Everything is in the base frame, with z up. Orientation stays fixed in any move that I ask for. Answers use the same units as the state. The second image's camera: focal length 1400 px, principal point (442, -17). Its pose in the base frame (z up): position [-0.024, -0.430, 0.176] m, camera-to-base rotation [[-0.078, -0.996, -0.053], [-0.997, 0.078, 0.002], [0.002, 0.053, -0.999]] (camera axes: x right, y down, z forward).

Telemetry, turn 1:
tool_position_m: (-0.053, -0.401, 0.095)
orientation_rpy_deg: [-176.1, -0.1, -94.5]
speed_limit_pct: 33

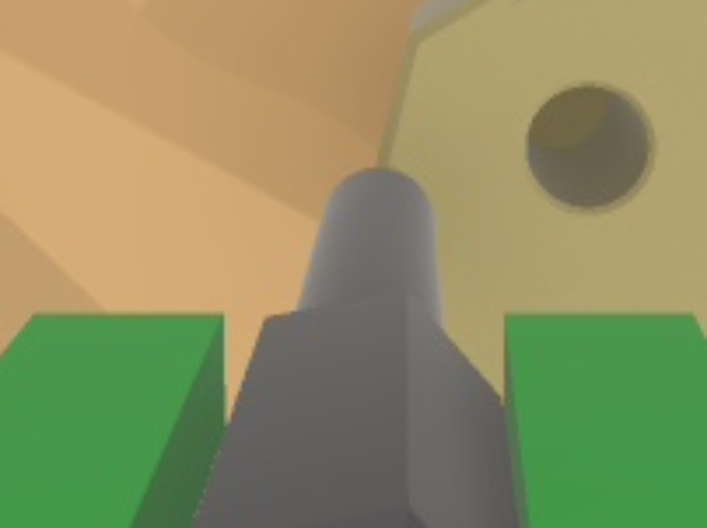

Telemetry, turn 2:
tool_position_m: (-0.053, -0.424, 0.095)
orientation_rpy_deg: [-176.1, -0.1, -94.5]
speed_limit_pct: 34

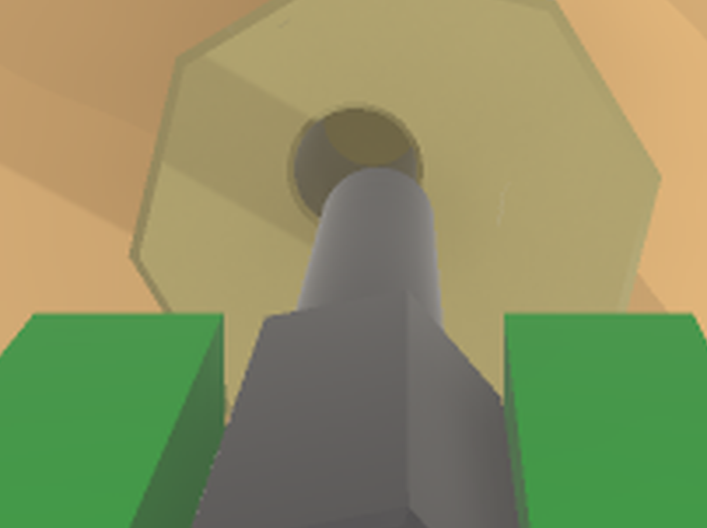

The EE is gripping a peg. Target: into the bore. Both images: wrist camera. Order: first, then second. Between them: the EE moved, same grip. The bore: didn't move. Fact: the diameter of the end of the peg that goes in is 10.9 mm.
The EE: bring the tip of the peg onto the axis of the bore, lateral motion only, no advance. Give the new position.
(-0.048, -0.422, 0.095)
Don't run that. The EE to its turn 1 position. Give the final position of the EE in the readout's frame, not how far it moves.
(-0.053, -0.401, 0.095)
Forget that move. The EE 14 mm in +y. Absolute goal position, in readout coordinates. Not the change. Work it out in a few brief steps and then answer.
Now at (-0.053, -0.424, 0.095)
Move by (0.000, 0.014, 0.000)
x: -0.053 + 0.000 = -0.053
y: -0.424 + 0.014 = -0.410
z: 0.095 + 0.000 = 0.095
=> (-0.053, -0.410, 0.095)
